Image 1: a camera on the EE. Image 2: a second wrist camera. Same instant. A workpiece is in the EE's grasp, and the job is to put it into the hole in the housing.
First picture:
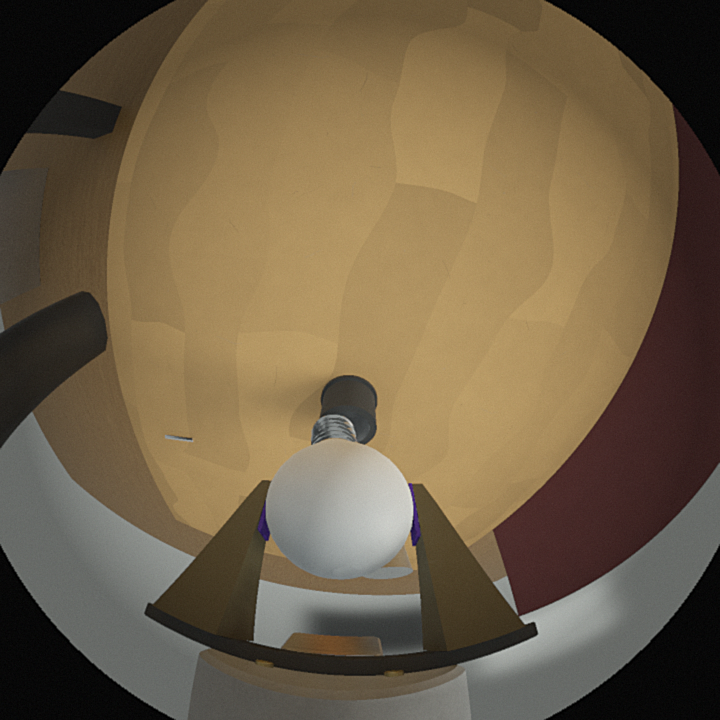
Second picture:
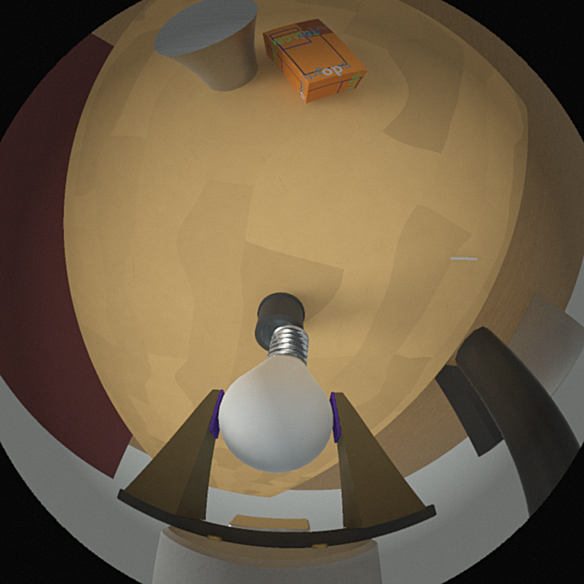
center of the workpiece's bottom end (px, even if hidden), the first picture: (333, 431)
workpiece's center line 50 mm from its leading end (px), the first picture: (337, 493)
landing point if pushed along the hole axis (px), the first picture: (333, 428)
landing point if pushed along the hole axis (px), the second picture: (291, 335)
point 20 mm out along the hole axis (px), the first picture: (345, 453)
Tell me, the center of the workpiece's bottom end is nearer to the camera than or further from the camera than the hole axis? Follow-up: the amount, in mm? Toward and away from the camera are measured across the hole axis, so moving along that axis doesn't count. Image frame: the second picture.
nearer, 0.8 mm
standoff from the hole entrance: 2.7 mm
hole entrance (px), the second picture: (279, 335)
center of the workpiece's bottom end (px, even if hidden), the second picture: (291, 337)
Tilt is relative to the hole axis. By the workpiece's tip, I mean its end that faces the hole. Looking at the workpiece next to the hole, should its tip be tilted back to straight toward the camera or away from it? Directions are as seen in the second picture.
Its tip should be tilted back away from the camera.
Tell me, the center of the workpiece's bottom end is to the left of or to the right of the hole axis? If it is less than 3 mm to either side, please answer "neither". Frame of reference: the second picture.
right
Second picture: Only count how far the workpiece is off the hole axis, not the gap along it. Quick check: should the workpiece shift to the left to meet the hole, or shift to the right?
It should shift to the left.
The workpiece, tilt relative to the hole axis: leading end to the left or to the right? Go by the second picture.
right
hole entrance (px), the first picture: (347, 428)
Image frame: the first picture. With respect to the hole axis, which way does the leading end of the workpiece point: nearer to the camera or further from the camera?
further
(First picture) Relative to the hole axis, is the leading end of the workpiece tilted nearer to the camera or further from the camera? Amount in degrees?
further, 11°
